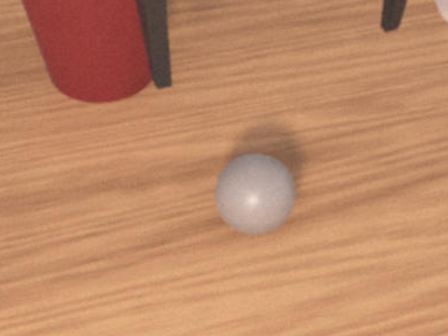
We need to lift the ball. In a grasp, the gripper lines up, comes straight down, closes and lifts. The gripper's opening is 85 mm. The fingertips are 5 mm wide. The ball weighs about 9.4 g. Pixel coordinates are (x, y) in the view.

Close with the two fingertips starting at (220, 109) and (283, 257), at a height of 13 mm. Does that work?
Yes.
